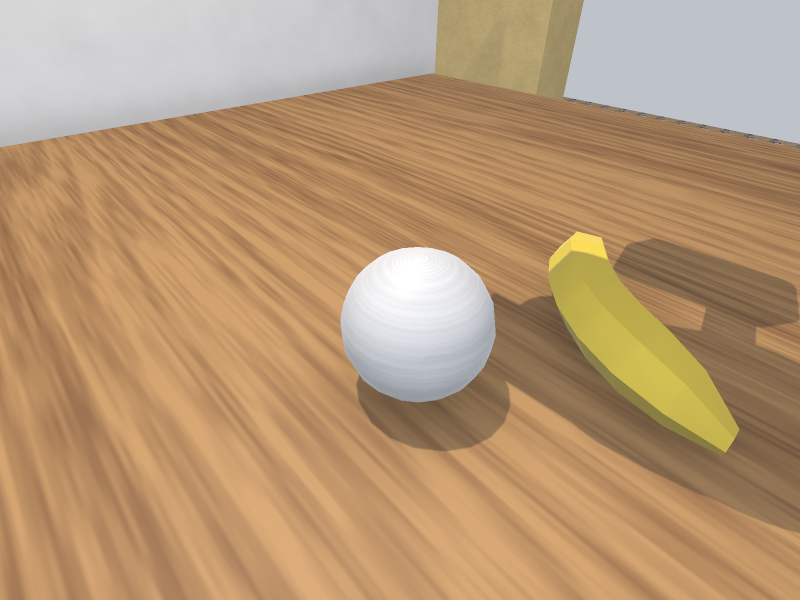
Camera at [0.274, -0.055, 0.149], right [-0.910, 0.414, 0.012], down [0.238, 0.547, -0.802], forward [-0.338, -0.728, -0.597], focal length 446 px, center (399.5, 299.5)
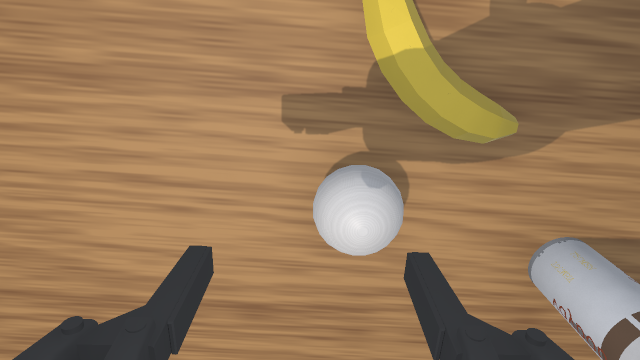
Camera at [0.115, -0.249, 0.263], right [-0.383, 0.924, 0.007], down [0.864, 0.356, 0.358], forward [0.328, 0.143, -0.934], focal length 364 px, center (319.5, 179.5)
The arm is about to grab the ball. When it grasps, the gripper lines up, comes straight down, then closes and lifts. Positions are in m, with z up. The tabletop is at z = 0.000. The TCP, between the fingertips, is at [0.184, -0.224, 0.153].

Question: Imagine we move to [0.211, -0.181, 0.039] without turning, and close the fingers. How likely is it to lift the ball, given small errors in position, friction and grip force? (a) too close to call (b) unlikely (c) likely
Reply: c

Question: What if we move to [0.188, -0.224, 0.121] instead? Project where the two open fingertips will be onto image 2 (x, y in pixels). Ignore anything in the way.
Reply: [230, 225] and [385, 230]

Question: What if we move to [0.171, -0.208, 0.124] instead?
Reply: [276, 208] and [436, 214]

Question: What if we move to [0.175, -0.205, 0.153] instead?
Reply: [272, 256] and [464, 262]

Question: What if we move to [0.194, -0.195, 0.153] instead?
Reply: [280, 304] and [461, 309]

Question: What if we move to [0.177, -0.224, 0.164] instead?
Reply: [210, 261] and [423, 267]

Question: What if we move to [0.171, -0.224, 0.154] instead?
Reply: [223, 230] and [424, 236]

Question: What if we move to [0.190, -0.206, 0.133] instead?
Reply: [263, 256] and [426, 261]

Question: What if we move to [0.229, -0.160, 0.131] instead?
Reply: [327, 352] and [469, 355]
